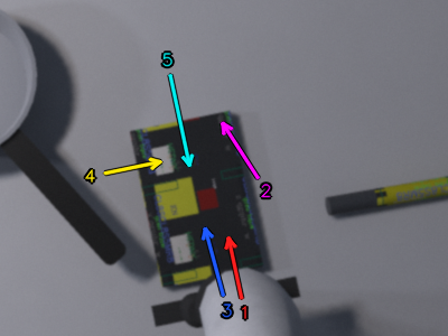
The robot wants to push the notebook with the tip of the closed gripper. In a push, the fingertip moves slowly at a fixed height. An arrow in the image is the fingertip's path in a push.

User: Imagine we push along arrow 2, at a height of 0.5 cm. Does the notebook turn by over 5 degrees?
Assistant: Yes
